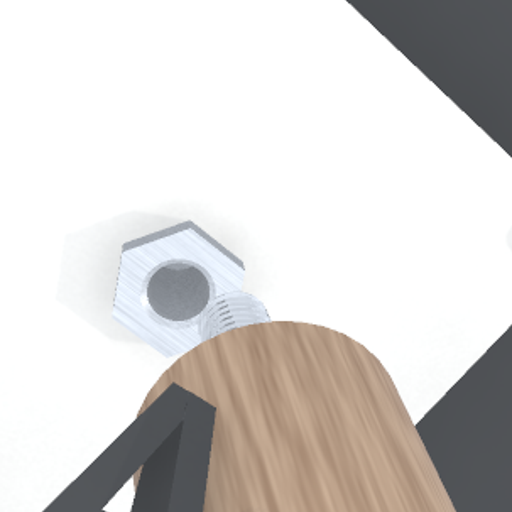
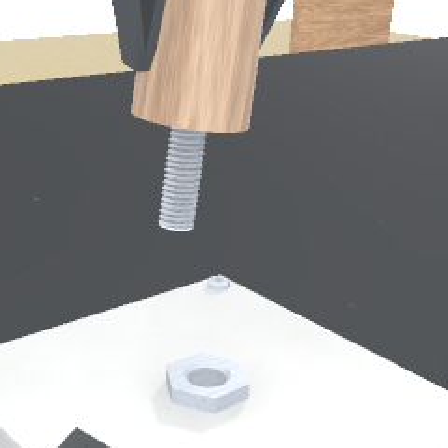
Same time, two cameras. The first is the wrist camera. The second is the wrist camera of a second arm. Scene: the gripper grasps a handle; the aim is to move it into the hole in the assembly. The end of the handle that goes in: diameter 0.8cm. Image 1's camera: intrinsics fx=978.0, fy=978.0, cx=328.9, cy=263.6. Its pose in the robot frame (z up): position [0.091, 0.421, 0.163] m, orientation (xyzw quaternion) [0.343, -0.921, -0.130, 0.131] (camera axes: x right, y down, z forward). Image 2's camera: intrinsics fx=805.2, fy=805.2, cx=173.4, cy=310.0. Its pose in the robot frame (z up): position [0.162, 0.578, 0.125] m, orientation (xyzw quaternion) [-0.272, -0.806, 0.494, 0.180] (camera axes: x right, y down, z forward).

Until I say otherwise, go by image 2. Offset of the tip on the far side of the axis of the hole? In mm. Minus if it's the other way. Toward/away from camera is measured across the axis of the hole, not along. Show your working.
Image 2: tip at [175, 226], hole at [207, 374]
Image 1: tip at [233, 322], hole at [178, 294]
Let g be the gap along the axis, d the offset away from image 2's camera, and s the offset to the right in image 2
s ≈ -8.1 mm
In image 2 it looks 31.8 mm out along the axis: 0.86 g + 0.52 d + 0.01 s = 31.8
In image 1 it looks 5.9 mm across the axis (right is positive): 0.99 d + 0.16 s = 5.9
Solving: g = 32.7 mm, d = 7.3 mm
Final answer: 7.3

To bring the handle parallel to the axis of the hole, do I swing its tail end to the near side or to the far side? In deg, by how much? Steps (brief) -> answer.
If it were straight, the handle would be seen about 69° from end-on
It's seen about 73° from end-on
Its tail end leans 73 - 69 = 4° to the far side, so its tip points to the near side
Final answer: Near side, 4°

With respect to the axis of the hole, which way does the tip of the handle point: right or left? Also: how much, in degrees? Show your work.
Tip at [175, 226]
30 mm back along its center line: [194, 85]
If it were straight, that would be at [178, 85]
The difference has a component of 15.7 px right
At about 4.95 px/mm, that's 15.7 / 4.95 = 3.2 mm
Its tail end leans asin(3.2 / 30) = 6° that way, so its tip points left
Final answer: Left, 6°

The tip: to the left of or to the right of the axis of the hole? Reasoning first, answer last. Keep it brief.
Tip at [175, 226], hole at [207, 374]
Gap along the axis ≈ 32.9 mm
Pushed straight in, it lands at [172, 357]
Its miss has a component of 35.0 px left
Scale that way ≈ 4.32 px/mm
Offset = 35.0 / 4.32 = 8.1 mm
Final answer: Left

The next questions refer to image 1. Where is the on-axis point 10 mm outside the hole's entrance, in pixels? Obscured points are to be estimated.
[179, 321]

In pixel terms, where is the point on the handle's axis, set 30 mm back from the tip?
[284, 489]

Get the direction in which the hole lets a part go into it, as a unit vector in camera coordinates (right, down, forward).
[-0.15, -0.33, 0.93]

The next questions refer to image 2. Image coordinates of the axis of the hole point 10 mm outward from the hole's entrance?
[208, 335]

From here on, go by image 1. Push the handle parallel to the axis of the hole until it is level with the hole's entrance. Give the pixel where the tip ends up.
[219, 232]

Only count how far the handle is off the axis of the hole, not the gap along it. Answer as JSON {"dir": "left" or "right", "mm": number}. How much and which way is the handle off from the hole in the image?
{"dir": "right", "mm": 6.5}

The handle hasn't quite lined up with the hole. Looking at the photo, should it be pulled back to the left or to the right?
It should be pulled back to the left.
